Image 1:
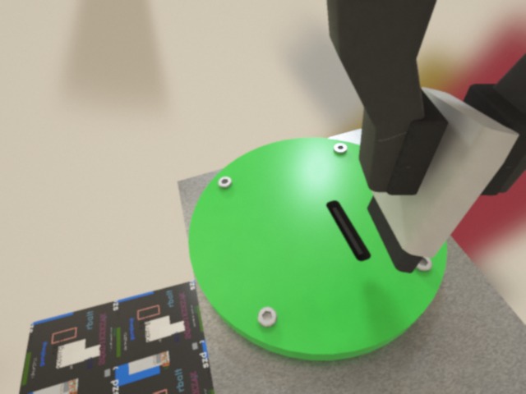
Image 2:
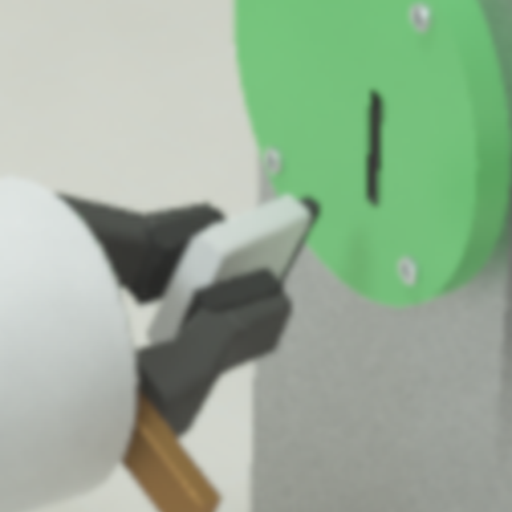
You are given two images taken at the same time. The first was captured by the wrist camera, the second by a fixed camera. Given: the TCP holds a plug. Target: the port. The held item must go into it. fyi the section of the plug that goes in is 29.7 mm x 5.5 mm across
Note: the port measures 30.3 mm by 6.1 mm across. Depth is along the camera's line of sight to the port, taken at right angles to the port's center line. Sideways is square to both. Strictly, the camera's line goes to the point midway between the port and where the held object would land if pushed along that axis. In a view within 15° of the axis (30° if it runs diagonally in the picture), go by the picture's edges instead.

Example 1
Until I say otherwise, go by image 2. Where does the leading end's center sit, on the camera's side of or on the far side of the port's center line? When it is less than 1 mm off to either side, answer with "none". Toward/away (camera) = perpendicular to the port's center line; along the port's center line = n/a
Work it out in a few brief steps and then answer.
Image 2: leading end at [290, 248], port at [374, 148]
Image 1: leading end at [386, 236], port at [346, 228]
Let g be the gap along the axis, d the offset away from image 2's camera, and s the offset downward in image 2
s ≈ 16.3 mm
In image 2 it looks 25.1 mm out along the axis: 0.87 g + 0.5 d - 0.01 s = 25.1
In image 1 it looks 0.2 mm out along the axis: 0.56 g - 0.79 d - 0.26 s = 0.2
Solving: g = 22.9 mm, d = 10.6 mm
Answer: Far side
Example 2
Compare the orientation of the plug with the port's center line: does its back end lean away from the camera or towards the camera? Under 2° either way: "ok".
Towards
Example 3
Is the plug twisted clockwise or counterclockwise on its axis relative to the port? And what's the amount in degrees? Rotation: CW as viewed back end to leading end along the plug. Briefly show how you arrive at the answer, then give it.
Across its leading end, its midline runs from [281, 241] to [298, 255]
Matched to the port, that would run from [280, 244] to [299, 252]
So it's rolled about 18° clockwise
Answer: Clockwise, 18°
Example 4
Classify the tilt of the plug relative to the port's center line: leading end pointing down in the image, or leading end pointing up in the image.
Up
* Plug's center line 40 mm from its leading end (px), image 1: [460, 112]
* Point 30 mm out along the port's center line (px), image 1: [357, 178]
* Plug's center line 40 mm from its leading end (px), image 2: [186, 295]
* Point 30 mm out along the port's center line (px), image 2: [264, 181]
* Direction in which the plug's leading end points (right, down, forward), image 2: [0.51, -0.17, 0.84]
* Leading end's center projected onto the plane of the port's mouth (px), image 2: [373, 222]
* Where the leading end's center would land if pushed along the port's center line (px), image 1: [373, 269]
